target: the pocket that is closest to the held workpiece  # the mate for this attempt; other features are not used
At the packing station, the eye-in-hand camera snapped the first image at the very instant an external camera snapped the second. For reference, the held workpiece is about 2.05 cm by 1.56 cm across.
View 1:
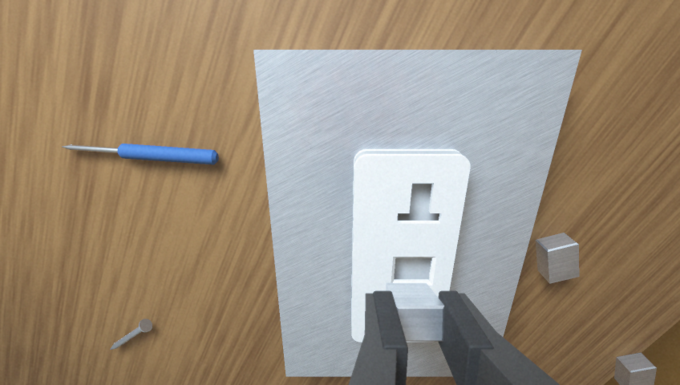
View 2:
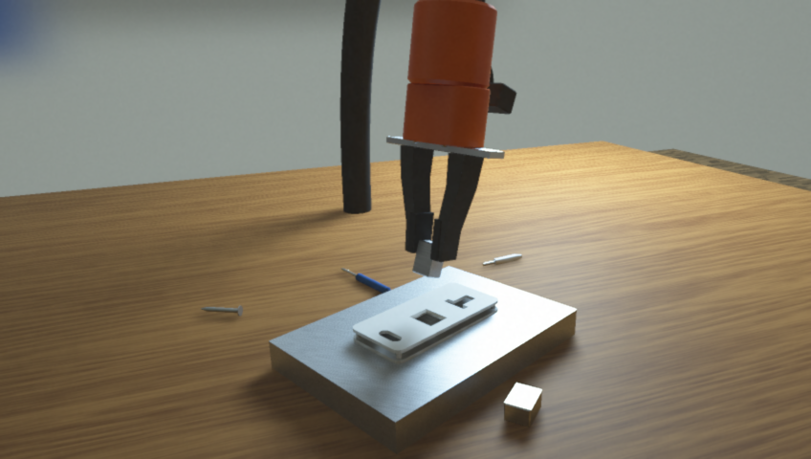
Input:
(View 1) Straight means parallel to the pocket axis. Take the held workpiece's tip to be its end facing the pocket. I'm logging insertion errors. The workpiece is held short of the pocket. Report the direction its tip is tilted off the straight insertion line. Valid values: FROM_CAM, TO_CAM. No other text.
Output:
FROM_CAM
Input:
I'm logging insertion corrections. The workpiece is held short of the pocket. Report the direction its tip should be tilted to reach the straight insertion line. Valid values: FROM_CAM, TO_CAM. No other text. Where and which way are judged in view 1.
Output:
TO_CAM
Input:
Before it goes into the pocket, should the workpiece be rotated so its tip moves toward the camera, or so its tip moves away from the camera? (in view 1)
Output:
It should be rotated so its tip moves toward the camera.
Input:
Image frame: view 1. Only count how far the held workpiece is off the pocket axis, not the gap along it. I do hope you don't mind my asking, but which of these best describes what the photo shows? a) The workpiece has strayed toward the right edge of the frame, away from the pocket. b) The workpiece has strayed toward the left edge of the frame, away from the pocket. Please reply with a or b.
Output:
b
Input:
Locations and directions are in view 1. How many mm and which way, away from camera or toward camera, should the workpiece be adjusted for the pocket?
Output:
12.9 mm away from the camera.
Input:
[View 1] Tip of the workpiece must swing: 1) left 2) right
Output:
2
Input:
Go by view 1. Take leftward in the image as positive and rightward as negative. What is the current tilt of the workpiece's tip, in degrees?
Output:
6°
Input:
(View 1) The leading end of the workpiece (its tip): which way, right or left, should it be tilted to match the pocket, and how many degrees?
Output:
Right, 6°
